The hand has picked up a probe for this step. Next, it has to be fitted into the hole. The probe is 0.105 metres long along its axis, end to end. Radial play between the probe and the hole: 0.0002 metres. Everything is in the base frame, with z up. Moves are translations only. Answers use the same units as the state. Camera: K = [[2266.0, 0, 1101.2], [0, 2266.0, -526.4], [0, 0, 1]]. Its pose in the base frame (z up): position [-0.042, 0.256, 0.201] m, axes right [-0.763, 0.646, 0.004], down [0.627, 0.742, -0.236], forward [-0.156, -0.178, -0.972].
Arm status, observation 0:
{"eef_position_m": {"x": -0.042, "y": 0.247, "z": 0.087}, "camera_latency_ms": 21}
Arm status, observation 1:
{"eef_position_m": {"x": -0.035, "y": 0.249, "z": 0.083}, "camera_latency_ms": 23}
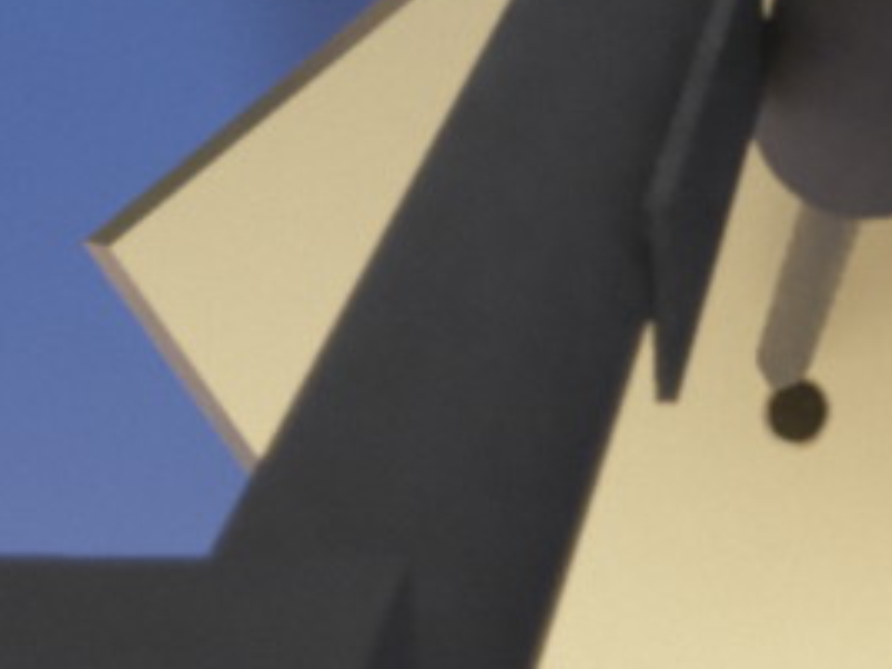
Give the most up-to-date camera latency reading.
23 ms

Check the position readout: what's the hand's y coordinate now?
0.249 m

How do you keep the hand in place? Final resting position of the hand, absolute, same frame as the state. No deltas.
{"x": -0.035, "y": 0.249, "z": 0.083}
